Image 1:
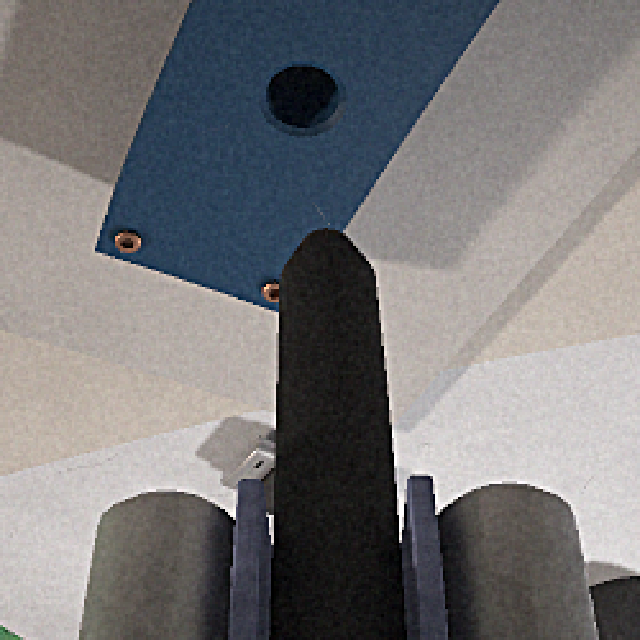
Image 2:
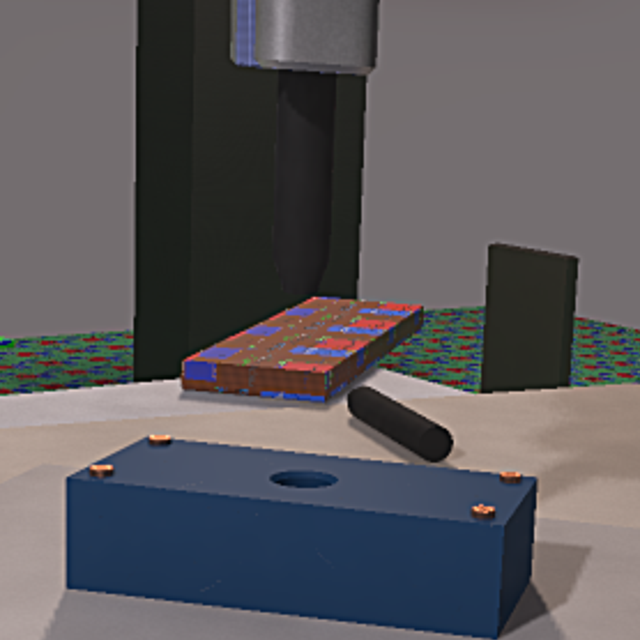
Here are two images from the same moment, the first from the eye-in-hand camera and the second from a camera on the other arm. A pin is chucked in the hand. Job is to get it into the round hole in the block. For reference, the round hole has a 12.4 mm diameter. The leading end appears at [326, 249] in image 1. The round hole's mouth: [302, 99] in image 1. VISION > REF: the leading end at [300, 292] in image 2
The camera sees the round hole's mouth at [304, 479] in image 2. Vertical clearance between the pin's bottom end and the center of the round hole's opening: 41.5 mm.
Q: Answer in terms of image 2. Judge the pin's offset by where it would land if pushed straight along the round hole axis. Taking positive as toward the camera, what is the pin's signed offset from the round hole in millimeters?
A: +3.0 mm
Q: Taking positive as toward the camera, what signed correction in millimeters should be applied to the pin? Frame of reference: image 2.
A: -3.0 mm
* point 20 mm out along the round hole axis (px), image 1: [304, 154]
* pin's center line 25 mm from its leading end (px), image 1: [332, 384]
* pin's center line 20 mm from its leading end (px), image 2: [303, 196]
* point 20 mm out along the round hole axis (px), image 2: [307, 389]
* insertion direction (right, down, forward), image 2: [-0.07, 0.97, 0.22]
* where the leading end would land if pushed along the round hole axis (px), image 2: [294, 482]
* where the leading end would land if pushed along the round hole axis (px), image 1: [318, 112]
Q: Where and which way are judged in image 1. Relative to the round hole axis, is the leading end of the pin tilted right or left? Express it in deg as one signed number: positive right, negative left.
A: 0
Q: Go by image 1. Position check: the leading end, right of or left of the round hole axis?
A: right
